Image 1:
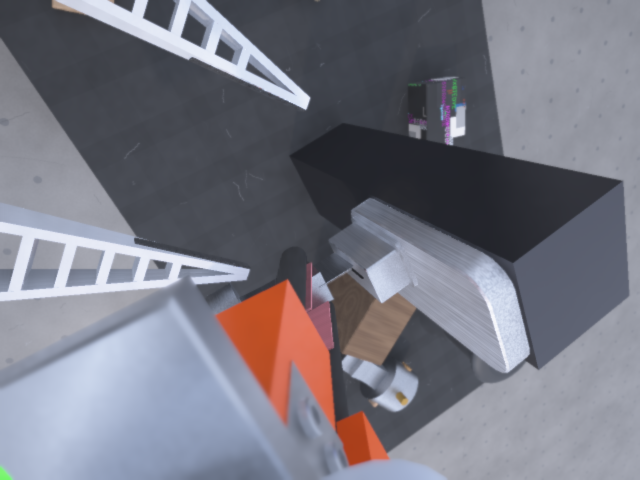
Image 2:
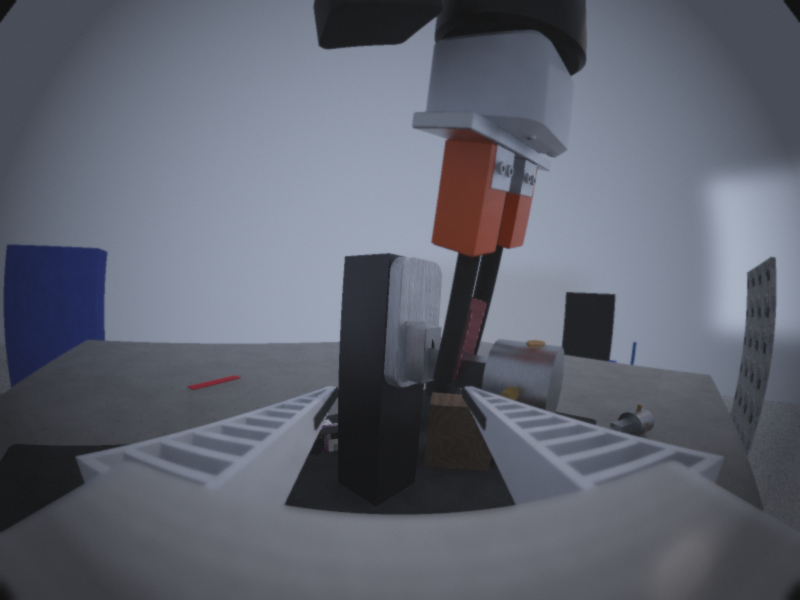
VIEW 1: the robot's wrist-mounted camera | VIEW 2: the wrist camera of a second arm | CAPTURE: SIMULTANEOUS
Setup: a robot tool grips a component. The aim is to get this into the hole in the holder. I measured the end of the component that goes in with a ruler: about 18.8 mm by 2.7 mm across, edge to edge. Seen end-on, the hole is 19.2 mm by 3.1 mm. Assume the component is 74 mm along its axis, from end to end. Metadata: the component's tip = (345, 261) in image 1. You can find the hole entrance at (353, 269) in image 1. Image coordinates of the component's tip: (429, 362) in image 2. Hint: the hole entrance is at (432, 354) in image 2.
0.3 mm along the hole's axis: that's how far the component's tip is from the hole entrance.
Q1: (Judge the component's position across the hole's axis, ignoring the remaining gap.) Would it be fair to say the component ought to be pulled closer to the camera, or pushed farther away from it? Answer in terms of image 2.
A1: pushed
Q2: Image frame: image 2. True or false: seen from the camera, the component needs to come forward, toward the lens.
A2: False
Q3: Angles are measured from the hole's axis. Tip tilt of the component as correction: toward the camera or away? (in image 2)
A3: As correction, the tip should be tilted 3° toward the camera.
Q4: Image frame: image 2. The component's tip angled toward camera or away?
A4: away
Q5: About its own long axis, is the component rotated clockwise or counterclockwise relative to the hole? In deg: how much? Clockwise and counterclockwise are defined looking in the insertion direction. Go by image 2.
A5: Counterclockwise, 7°
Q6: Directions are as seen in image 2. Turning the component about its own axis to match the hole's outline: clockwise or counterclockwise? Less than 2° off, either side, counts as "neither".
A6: Clockwise
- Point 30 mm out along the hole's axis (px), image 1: (288, 314)
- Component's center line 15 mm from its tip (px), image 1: (313, 281)
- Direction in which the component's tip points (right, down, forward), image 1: [0.84, -0.50, 0.19]
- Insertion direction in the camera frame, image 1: [0.82, -0.55, 0.17]
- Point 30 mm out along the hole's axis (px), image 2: (478, 363)
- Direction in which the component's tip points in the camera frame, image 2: [-0.73, -0.06, 0.68]
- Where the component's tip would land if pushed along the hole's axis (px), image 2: (429, 362)
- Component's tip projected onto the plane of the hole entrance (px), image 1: (345, 261)
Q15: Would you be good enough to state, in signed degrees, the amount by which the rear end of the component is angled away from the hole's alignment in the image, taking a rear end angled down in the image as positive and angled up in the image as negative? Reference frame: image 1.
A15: -3°
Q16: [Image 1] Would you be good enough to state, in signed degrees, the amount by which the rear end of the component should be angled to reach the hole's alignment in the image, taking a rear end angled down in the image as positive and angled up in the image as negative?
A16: +3°
